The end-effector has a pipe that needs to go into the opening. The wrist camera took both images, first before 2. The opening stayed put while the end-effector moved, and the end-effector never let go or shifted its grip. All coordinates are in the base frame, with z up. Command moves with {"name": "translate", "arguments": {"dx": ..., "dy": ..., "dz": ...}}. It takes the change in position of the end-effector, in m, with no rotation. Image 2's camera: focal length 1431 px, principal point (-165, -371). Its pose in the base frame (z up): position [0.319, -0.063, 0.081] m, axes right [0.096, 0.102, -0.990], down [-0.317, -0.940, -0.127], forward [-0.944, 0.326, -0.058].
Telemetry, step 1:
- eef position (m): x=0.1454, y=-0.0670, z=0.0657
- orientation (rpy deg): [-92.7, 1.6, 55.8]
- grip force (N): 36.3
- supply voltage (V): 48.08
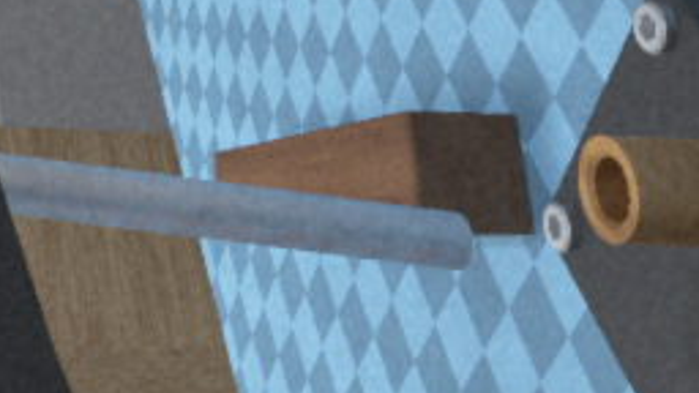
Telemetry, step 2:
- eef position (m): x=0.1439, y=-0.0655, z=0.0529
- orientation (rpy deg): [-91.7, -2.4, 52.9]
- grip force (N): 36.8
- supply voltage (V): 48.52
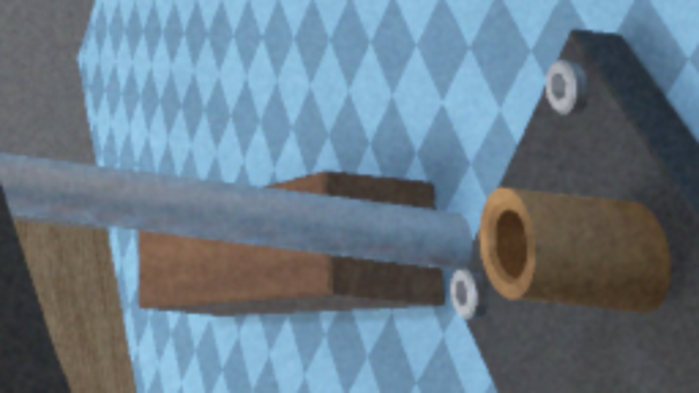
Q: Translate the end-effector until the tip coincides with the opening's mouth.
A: {"name": "translate", "arguments": {"dx": -0.0007, "dy": 0.0004, "dz": -0.0065}}
